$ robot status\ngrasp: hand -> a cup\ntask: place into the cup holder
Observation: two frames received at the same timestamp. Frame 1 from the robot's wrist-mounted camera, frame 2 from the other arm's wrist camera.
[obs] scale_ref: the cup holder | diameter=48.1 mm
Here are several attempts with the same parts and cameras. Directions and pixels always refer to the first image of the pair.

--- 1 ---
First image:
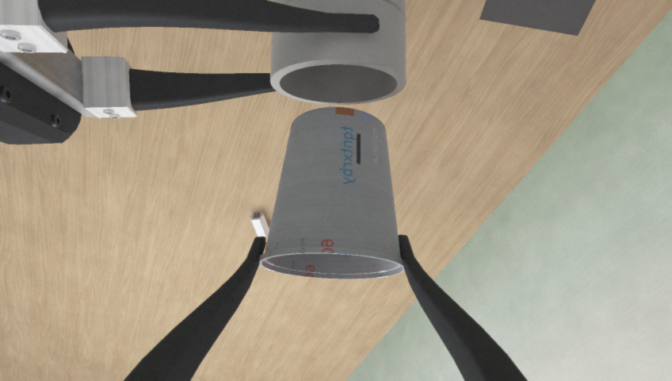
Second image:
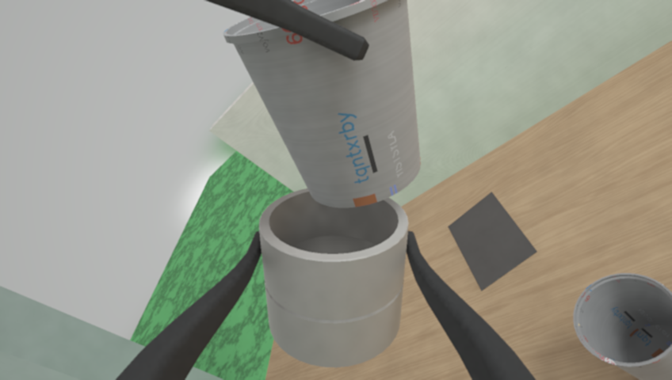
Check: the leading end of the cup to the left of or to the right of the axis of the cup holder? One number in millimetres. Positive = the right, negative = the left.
0

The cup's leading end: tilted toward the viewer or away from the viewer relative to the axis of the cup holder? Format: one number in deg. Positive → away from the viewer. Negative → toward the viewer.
16

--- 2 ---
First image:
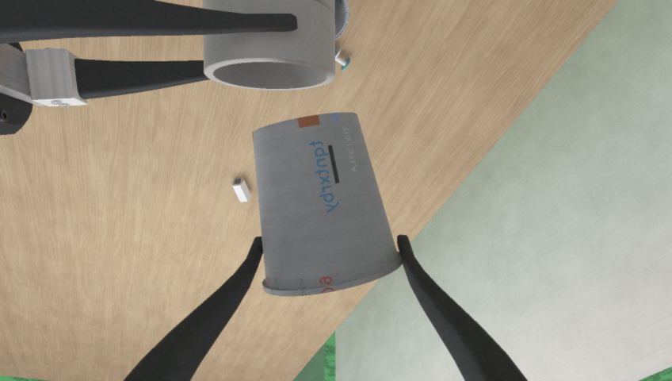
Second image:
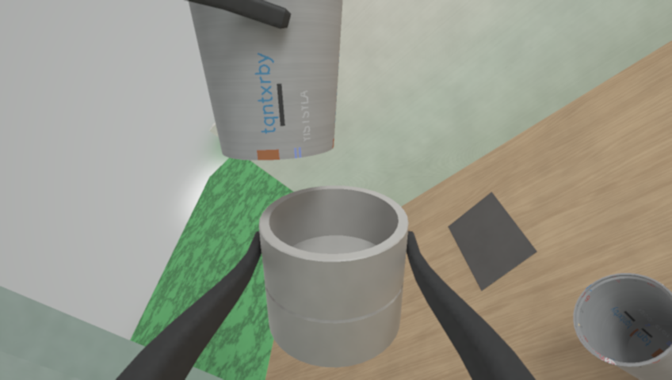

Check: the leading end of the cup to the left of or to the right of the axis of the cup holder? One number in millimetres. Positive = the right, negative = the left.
13

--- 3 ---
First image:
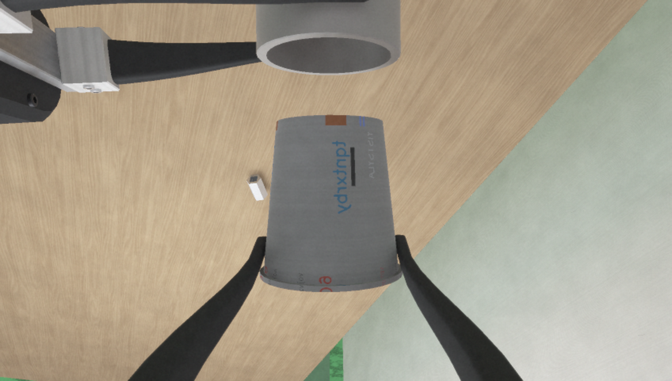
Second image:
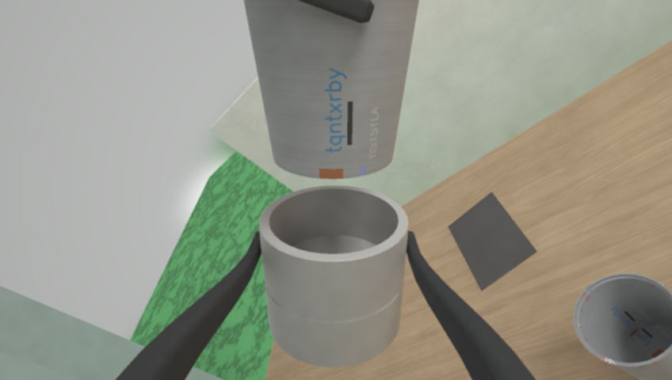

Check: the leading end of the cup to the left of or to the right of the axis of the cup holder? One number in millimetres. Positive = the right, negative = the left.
0

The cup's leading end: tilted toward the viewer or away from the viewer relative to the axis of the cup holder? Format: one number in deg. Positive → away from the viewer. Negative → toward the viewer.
0
